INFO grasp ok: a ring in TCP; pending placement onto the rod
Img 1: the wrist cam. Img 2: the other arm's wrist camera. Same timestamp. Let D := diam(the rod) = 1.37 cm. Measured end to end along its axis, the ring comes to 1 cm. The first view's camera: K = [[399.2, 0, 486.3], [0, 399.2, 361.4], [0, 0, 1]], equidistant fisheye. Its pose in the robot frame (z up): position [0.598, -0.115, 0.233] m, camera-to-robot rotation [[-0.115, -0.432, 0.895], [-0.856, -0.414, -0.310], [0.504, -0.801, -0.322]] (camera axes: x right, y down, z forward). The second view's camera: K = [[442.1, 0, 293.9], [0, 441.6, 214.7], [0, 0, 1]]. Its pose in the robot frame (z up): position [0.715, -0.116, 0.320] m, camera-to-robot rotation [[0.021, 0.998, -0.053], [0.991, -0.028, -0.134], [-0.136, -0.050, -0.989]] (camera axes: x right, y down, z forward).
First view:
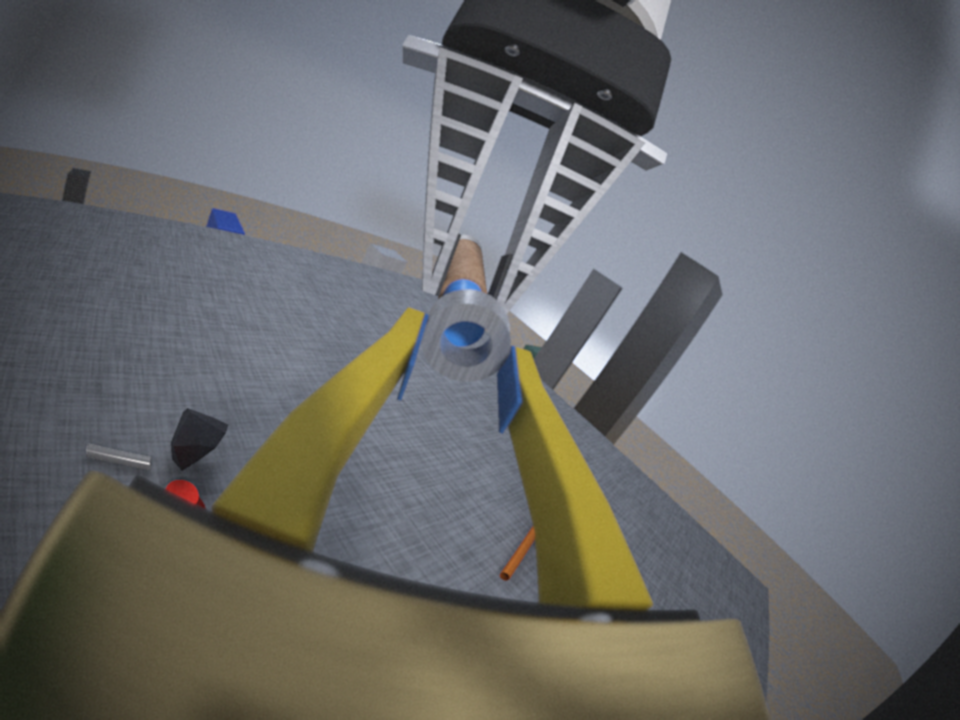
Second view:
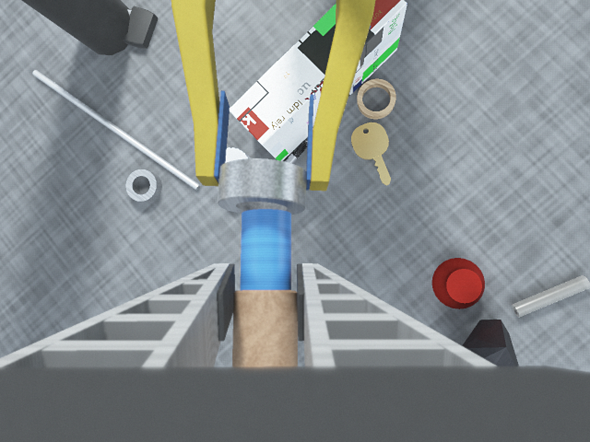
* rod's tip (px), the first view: (462, 326)
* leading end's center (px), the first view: (467, 327)
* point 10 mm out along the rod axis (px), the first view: (461, 343)
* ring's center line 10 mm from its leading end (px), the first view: (466, 344)
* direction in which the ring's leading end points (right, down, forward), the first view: [0.00, -0.53, 0.85]
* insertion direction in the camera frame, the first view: [-0.05, -0.54, 0.84]
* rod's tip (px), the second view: (266, 214)
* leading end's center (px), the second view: (261, 207)
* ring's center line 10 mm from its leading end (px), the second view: (263, 172)
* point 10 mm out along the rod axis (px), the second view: (266, 179)
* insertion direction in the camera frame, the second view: [0.00, 0.98, -0.19]
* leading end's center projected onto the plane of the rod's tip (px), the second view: (261, 213)
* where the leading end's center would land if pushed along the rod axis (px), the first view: (467, 325)
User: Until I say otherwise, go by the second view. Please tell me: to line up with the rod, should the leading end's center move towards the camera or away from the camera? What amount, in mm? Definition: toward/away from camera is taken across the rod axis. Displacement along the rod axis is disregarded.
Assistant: away, 0.9 mm
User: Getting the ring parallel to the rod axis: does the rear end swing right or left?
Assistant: left
